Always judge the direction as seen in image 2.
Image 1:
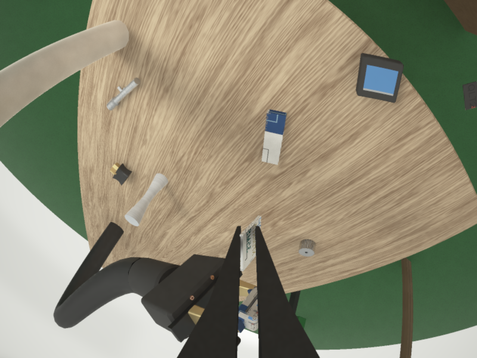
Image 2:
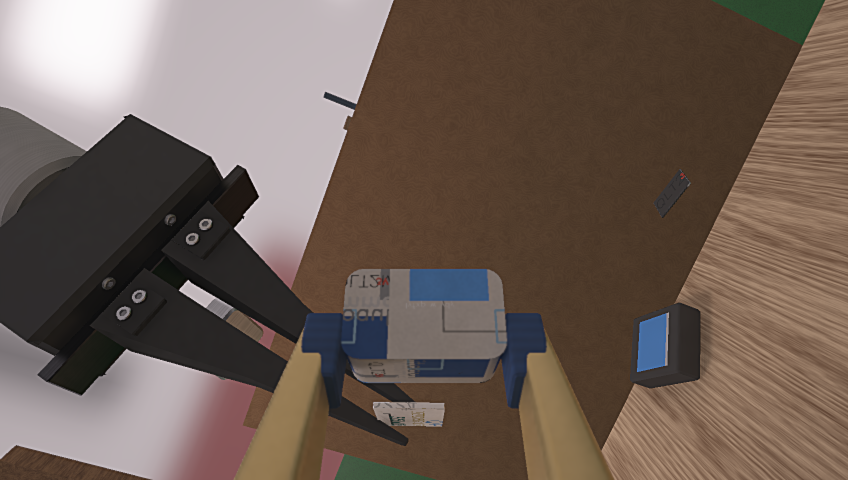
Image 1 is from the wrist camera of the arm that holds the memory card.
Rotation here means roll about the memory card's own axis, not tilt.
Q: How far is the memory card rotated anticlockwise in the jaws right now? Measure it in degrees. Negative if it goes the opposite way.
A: 29.8
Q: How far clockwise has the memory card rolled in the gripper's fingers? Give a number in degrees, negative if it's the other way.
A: -29.8
